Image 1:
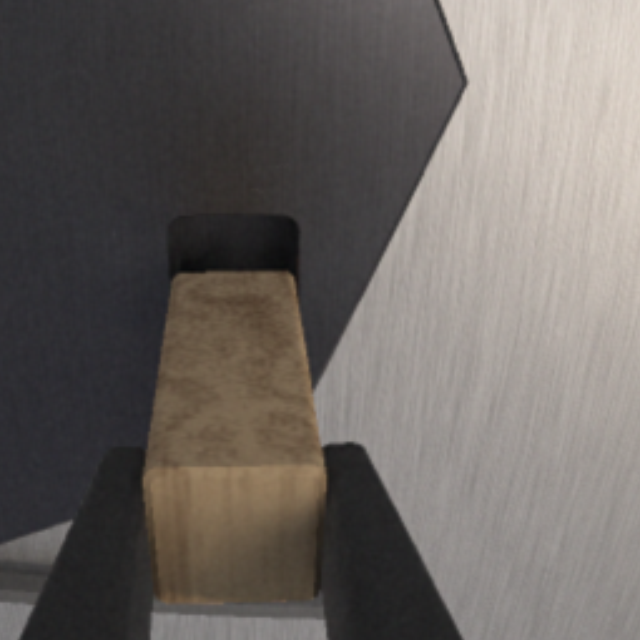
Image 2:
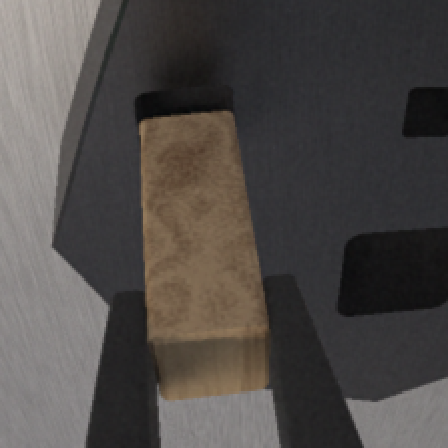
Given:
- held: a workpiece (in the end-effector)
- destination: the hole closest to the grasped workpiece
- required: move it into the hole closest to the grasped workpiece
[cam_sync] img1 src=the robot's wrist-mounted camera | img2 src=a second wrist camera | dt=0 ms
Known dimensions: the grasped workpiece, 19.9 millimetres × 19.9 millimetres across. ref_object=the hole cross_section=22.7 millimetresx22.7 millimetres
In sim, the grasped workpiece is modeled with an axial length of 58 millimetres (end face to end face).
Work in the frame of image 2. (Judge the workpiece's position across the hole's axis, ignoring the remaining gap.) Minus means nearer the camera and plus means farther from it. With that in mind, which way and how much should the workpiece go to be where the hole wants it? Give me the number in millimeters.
+3.7 mm
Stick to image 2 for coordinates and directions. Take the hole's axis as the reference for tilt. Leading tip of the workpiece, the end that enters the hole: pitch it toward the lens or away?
Away
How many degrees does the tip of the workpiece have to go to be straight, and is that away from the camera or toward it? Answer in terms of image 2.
2°, away from the camera
